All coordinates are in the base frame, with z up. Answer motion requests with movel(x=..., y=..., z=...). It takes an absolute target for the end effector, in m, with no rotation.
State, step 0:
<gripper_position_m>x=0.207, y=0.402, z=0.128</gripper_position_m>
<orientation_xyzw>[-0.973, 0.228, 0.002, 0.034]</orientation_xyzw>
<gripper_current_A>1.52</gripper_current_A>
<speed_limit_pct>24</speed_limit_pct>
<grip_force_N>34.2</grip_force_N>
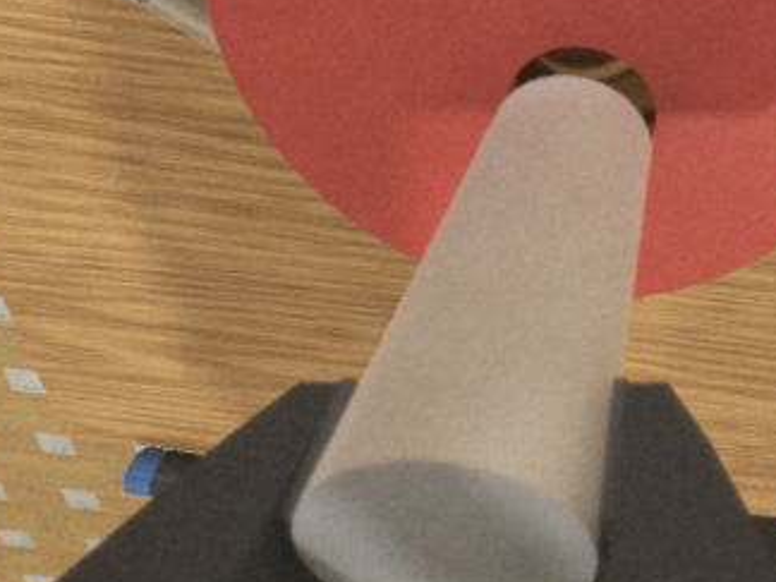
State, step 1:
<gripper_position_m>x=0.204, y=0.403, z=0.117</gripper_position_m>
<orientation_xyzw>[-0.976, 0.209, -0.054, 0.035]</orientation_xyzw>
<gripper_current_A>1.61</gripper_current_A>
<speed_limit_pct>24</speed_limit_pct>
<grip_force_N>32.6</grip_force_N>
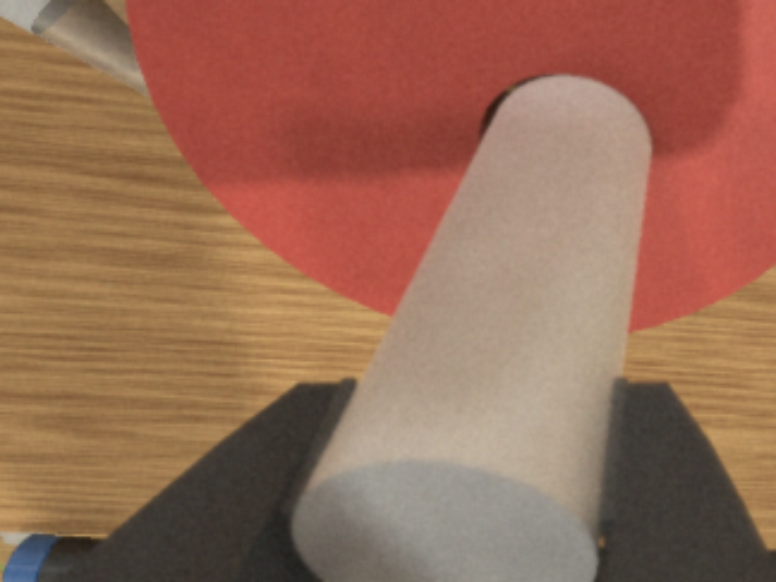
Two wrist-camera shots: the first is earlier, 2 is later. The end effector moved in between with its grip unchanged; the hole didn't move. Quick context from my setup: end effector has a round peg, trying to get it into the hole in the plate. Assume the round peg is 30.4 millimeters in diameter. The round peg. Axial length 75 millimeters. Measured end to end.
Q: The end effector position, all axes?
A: x=0.204, y=0.403, z=0.117
